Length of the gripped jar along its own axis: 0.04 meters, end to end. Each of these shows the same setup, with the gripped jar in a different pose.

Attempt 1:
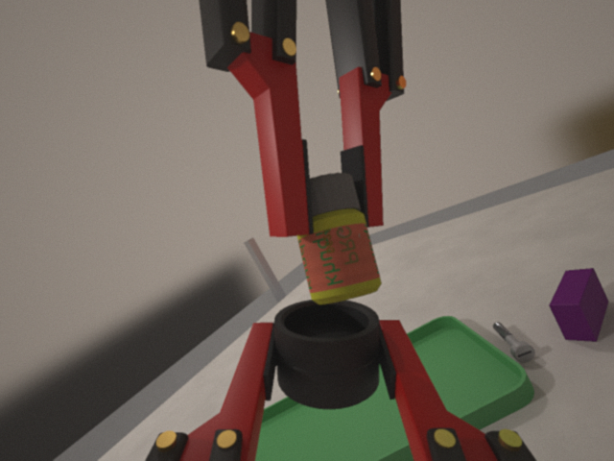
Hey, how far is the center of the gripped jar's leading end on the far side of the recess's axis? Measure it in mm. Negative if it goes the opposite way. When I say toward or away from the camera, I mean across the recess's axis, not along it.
-9.6
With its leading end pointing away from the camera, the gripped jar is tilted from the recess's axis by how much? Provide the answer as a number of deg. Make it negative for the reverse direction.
-16
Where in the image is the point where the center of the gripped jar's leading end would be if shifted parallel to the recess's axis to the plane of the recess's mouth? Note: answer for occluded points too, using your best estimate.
[348, 328]
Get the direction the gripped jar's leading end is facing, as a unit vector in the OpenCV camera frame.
[0.22, 0.96, -0.15]

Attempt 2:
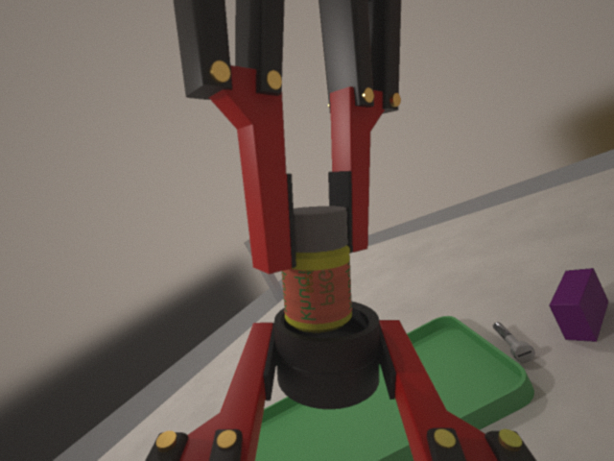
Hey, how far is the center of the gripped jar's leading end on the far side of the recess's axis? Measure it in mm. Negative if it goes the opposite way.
-3.2
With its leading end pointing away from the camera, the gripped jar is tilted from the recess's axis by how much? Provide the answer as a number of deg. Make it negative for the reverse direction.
2
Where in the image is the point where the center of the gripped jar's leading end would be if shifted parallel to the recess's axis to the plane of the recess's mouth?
[318, 320]
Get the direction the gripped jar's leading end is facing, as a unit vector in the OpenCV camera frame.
[0.06, 0.98, 0.19]

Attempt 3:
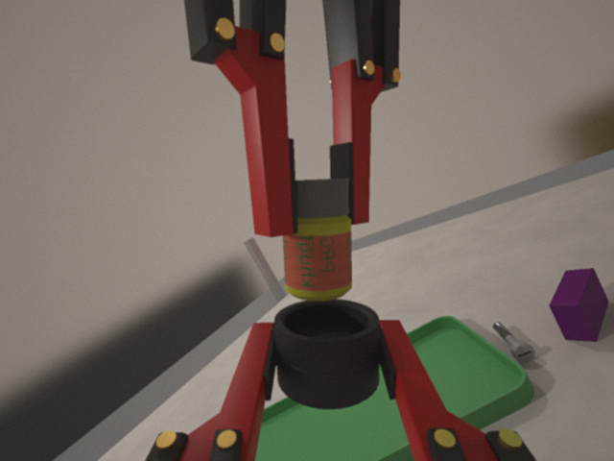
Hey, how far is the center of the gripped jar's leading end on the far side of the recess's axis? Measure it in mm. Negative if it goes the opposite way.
-1.9
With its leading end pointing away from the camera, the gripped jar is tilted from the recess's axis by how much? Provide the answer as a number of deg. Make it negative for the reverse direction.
0
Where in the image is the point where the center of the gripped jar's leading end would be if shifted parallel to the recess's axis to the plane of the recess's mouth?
[319, 319]
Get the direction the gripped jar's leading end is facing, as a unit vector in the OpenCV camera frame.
[0.04, 0.99, 0.15]

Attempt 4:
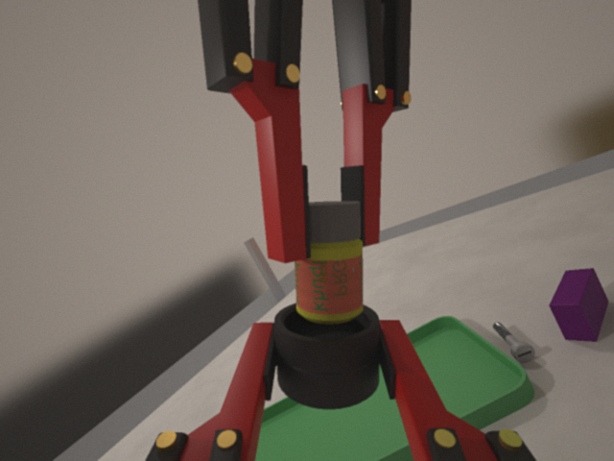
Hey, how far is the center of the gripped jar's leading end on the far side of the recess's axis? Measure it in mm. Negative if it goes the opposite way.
-1.9
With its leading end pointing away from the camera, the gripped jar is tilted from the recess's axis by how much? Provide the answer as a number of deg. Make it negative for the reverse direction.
0
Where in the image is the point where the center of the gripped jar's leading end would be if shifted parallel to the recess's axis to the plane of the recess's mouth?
[329, 318]
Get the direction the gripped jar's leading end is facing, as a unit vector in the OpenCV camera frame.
[0.04, 0.99, 0.15]

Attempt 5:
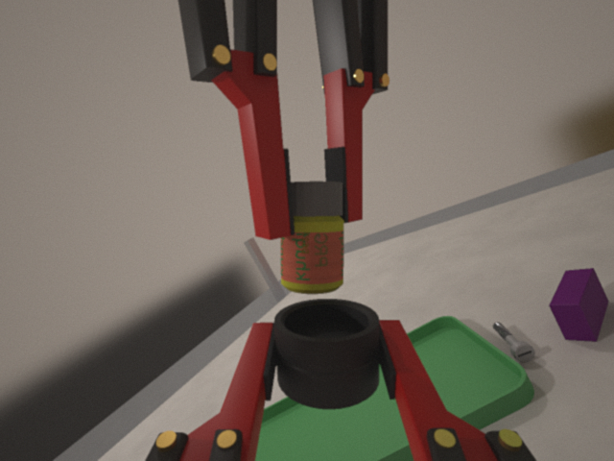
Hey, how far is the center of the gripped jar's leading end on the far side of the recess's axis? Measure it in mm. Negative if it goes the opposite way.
6.1
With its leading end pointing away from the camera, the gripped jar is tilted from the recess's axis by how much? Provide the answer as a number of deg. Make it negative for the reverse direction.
-4
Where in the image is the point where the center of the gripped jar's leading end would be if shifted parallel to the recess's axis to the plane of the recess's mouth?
[313, 310]
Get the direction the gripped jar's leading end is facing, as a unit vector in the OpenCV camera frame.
[0.01, 1.00, 0.09]

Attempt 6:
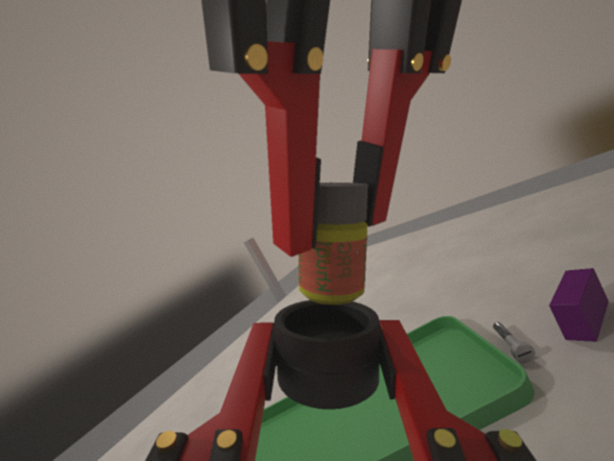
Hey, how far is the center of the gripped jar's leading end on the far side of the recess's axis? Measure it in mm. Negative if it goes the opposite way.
0.3
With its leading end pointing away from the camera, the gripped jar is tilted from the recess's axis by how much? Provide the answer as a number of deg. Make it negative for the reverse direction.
3
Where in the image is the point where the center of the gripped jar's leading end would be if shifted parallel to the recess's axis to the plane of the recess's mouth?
[331, 316]
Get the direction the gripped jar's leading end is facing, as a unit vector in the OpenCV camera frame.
[0.00, 0.98, 0.21]

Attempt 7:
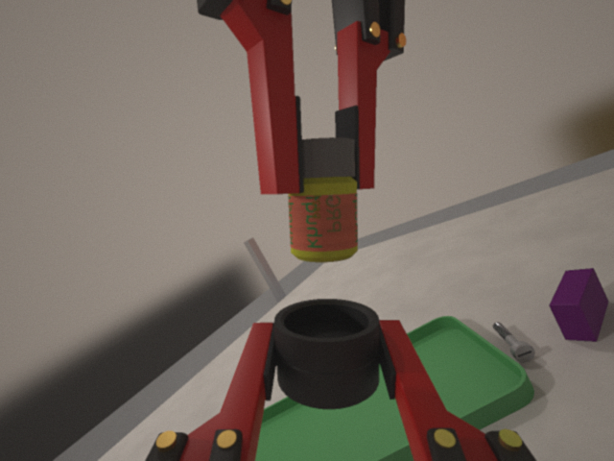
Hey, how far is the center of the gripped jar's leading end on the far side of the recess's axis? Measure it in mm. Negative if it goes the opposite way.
0.0
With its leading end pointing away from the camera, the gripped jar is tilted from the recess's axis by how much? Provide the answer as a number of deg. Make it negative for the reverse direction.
0
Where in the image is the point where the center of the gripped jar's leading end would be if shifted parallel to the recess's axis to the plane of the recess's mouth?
[325, 316]
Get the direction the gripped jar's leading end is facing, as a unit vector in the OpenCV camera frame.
[0.04, 0.99, 0.15]

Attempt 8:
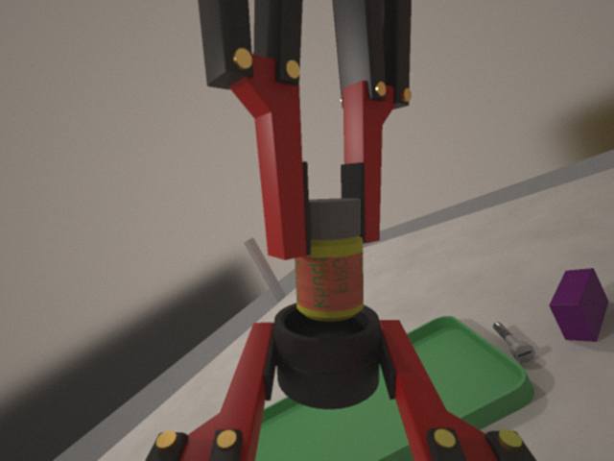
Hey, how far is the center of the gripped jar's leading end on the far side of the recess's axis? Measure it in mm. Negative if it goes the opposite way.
-2.0
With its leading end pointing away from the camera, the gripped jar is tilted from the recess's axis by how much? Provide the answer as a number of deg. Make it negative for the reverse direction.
0
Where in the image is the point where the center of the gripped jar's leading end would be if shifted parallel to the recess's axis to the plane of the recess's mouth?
[330, 318]
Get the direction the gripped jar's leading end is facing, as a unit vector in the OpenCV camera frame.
[0.04, 0.99, 0.15]
